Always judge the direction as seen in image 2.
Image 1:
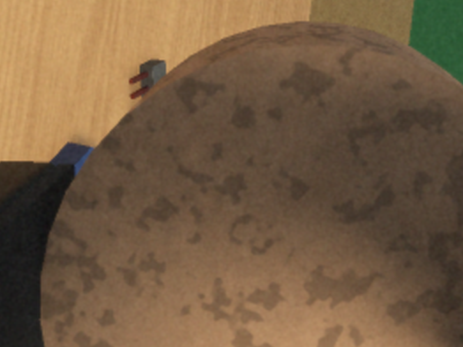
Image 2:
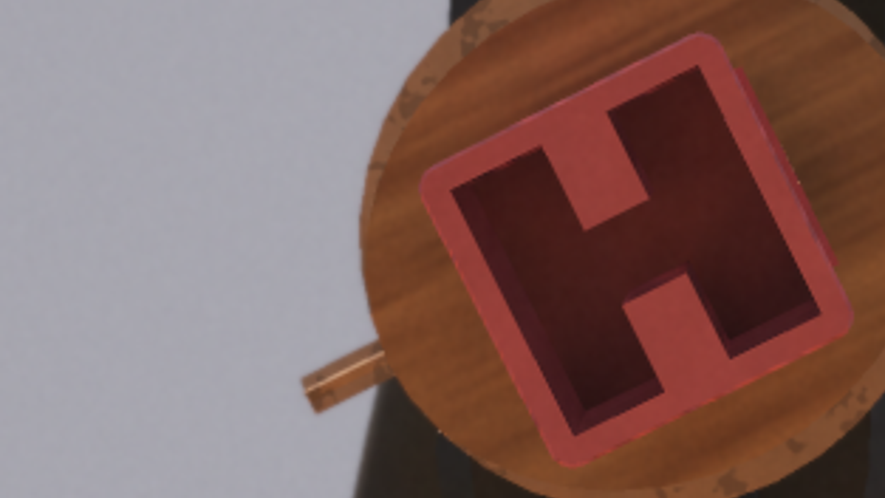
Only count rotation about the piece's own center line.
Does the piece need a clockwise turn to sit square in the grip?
Yes
